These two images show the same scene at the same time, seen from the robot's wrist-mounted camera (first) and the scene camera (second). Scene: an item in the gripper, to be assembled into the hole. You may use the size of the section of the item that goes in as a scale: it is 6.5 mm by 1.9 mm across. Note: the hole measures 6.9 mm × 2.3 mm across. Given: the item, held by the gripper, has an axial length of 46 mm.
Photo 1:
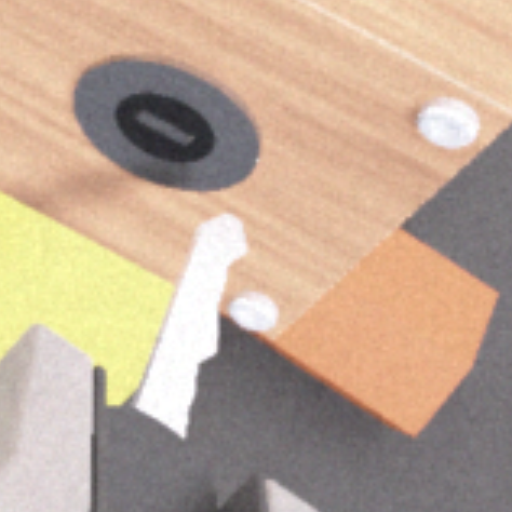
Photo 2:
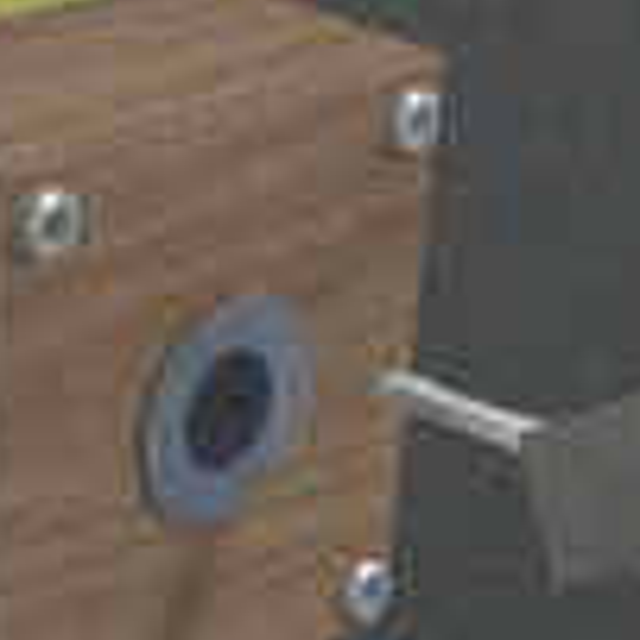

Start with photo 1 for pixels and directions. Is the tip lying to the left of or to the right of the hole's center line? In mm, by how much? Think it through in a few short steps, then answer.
Tip at (230, 220), hole at (164, 128)
Gap along the axis ≈ 9.9 mm
Pushed straight in, it lands at (253, 154)
Its miss has a component of 92.7 px to the right
Scale that way ≈ 8.55 px/mm
Offset = 92.7 / 8.55 = 10.8 mm
Answer: Right, 10.8 mm

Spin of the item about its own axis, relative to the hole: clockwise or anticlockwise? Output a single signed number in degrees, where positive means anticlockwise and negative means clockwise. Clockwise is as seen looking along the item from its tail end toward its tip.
-11

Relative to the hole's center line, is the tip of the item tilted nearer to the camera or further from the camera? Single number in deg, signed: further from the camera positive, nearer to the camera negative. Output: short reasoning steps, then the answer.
If it were straight, the item would be seen about 56° from end-on
It's seen about 55° from end-on
Its tail end leans 56 - 55 = 1° nearer to the camera, so its tip points further from the camera
Answer: 1
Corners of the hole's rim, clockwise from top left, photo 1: (142, 109), (193, 137), (186, 146), (135, 118)
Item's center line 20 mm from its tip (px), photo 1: (178, 367)
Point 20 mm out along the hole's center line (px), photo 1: (110, 262)
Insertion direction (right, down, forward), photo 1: [0.36, -0.67, 0.65]
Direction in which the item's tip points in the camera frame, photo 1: [0.36, -0.66, 0.66]
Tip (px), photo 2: (383, 381)
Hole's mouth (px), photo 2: (229, 409)
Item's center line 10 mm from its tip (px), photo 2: (467, 412)
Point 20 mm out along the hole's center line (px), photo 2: (395, 475)
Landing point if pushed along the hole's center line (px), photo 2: (302, 350)

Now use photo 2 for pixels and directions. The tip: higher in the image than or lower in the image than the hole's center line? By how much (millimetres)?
Higher, 8.0 mm
